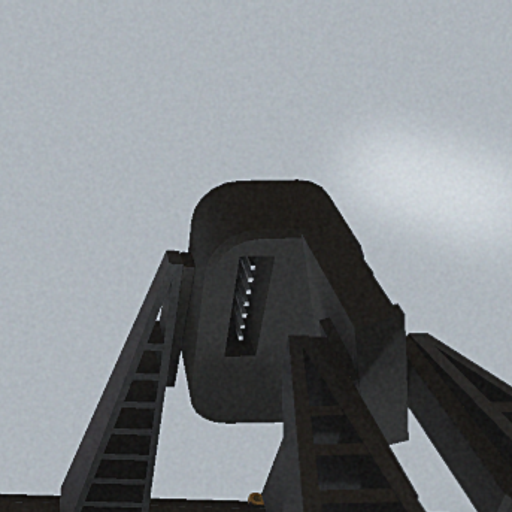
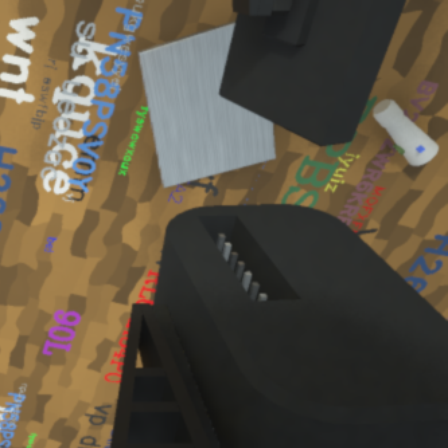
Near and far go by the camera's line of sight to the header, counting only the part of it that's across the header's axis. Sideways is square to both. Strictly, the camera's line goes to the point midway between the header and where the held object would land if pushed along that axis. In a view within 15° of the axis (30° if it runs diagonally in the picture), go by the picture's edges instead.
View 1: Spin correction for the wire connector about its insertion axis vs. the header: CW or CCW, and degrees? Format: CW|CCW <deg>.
CW 18
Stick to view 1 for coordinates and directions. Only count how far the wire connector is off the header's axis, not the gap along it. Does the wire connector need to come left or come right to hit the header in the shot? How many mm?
Left, 12 mm
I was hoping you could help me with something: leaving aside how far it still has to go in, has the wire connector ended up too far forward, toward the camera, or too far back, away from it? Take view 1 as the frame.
forward
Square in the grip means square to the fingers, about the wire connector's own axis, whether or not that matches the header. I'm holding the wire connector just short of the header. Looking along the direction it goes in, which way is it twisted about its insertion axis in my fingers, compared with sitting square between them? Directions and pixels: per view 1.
Counterclockwise
